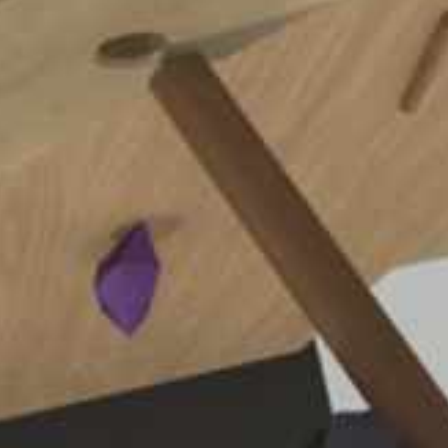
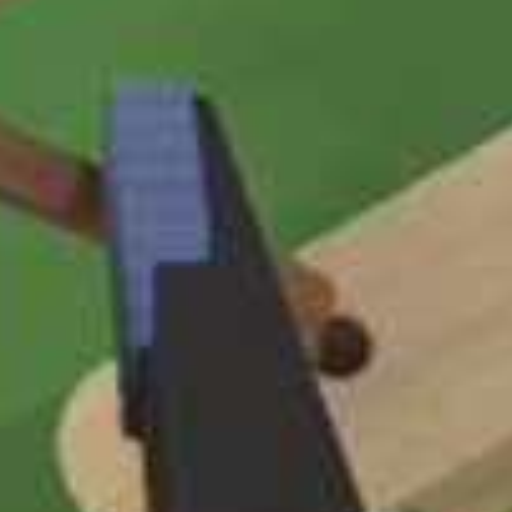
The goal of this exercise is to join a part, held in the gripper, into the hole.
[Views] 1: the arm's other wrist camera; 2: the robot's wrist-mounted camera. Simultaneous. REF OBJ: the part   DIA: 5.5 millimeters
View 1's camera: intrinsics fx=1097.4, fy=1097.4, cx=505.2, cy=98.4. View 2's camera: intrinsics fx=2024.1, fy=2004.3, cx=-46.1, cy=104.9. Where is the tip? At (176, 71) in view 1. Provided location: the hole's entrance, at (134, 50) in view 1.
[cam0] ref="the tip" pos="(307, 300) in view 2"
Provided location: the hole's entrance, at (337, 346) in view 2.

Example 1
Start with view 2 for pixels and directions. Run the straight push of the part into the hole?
No. Tilt the part's rear end 20° right, pivoting on its tip. Move the part 2 mm right and 4 mm down in the image. Then push it straight in.
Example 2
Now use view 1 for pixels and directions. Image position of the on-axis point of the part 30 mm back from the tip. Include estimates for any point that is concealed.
(371, 349)
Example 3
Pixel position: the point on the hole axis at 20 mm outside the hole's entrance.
(180, 276)
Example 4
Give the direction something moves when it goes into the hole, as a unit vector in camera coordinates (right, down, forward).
[-0.29, -0.91, 0.30]
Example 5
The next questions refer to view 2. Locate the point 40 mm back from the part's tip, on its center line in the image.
(58, 187)
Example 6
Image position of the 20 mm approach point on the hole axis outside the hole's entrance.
(314, 295)
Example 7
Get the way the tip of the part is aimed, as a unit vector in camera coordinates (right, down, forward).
[0.58, 0.28, 0.76]
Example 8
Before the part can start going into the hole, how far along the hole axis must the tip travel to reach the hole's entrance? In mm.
1 mm
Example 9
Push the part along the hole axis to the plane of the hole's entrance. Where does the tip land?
(309, 303)
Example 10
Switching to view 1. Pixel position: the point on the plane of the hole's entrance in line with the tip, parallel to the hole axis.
(173, 60)
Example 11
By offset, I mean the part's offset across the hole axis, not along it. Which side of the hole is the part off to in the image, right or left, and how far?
Right, 3 mm
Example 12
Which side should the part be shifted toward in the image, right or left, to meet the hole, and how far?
Left, 3 mm
